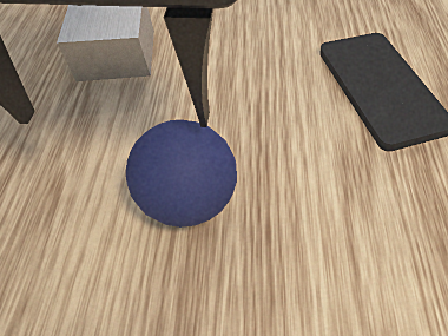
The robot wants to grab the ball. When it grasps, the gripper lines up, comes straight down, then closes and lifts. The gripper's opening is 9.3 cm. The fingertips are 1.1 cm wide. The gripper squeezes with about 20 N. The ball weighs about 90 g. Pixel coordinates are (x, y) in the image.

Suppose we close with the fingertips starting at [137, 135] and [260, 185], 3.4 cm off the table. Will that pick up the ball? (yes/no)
yes
